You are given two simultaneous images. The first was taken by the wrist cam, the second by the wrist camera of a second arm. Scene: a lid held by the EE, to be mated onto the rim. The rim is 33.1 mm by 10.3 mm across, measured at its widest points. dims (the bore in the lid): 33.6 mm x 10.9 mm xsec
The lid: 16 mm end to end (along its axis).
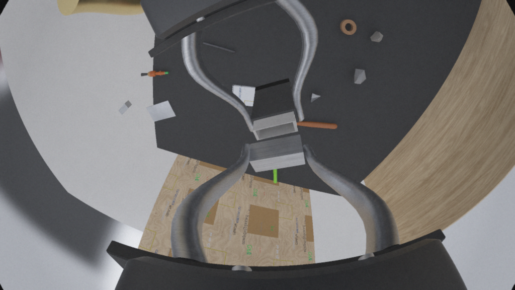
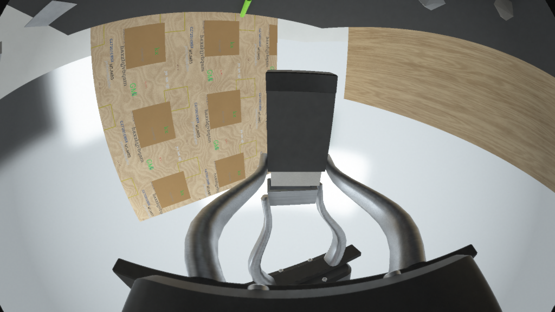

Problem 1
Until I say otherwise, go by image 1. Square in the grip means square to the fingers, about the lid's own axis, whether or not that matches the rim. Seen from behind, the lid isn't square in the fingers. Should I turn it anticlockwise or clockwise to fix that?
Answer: clockwise

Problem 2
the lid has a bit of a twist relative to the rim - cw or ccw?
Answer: cw

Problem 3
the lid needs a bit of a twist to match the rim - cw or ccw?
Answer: ccw

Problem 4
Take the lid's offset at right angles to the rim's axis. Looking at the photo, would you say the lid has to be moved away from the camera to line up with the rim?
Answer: No

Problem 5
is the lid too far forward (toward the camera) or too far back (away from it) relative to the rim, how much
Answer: too far back, 7.4 mm

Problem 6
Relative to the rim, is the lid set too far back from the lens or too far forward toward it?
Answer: Too far back from the lens, 7.4 mm.

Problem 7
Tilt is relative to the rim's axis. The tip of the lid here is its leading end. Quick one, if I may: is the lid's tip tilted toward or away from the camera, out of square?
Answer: Toward

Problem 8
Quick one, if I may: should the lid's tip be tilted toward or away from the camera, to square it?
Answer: Away
